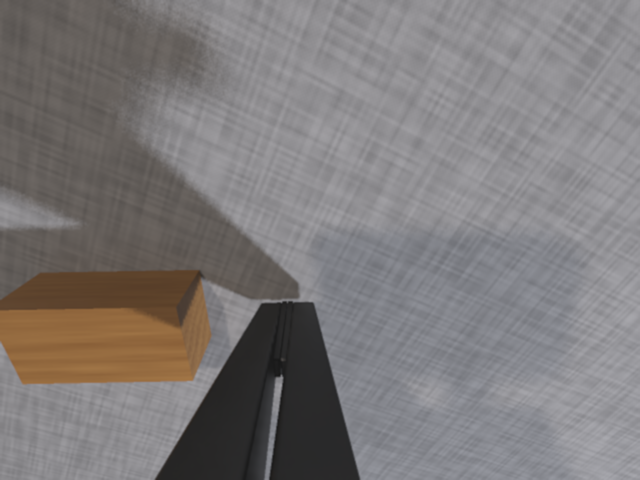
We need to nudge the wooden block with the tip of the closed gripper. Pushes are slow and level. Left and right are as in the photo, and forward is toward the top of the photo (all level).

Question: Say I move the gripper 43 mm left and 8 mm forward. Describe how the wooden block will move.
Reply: It slides, and turns counterclockwise by about 15° (seen from above).

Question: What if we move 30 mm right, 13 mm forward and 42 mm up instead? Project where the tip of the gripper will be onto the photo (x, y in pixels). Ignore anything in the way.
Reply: [427, 383]

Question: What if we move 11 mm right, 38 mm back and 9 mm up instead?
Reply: [324, 417]

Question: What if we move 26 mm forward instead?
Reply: [284, 233]

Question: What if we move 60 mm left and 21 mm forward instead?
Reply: [77, 249]
